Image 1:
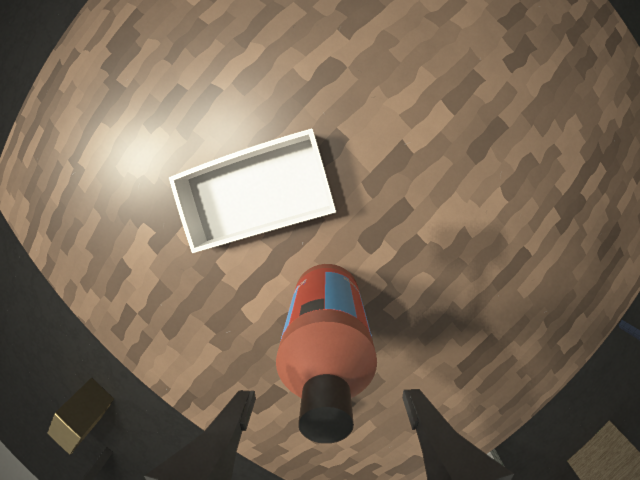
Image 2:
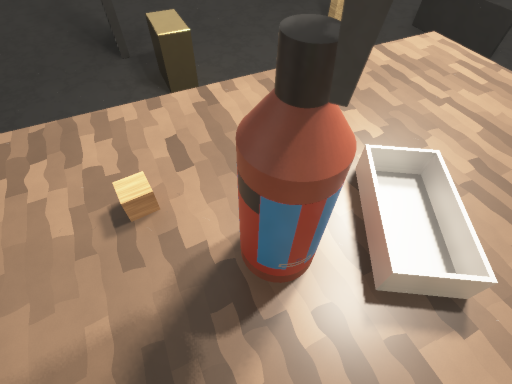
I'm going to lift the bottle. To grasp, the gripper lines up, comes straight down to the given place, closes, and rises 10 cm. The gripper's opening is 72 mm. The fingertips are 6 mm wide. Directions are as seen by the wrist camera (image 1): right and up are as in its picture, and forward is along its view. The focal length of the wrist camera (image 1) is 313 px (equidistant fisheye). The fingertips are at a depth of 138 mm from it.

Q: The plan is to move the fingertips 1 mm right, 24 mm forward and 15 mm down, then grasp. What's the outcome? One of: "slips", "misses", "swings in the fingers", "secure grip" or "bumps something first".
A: secure grip

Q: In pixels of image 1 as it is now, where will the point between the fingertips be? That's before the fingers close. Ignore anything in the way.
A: [328, 399]

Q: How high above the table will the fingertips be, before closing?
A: 164 mm
